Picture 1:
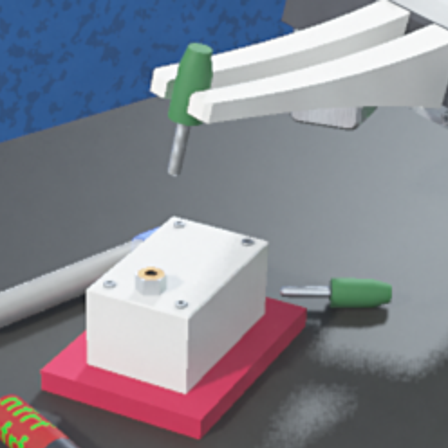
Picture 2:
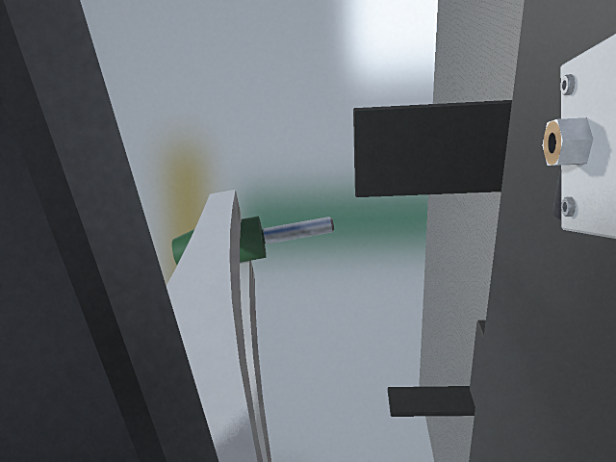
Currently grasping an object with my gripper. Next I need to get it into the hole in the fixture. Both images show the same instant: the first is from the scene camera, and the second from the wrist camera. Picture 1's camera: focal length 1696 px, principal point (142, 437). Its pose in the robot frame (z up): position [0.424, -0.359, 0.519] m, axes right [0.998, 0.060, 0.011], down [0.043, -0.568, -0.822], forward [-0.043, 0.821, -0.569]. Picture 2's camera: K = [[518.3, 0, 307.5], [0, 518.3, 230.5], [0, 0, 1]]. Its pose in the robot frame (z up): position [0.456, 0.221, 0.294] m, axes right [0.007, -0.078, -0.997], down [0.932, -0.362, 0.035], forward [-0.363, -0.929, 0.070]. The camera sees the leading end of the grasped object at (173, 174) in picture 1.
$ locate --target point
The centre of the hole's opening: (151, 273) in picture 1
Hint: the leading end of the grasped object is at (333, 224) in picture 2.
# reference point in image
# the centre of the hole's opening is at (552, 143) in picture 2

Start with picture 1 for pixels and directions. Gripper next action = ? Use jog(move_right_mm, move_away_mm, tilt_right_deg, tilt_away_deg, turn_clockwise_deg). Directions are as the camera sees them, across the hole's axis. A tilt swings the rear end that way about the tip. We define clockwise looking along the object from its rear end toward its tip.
jog(-6.4, 22.7, -10, -2, 0)
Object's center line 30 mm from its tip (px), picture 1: (193, 79)
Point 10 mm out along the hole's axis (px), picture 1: (151, 246)
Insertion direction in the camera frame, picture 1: [-0.01, 0.82, 0.57]
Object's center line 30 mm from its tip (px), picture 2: (214, 245)
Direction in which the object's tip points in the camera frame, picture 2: [0.98, -0.18, 0.02]
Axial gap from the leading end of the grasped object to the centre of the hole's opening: 46.6 mm
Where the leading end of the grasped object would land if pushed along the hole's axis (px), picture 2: (524, 217)
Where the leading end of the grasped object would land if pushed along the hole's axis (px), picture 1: (170, 309)

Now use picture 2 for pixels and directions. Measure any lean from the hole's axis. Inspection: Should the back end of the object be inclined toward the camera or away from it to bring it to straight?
The back end should be inclined 6° away from the camera.

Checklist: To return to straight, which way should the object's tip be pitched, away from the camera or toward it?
The tip should be pitched 6° toward the camera.
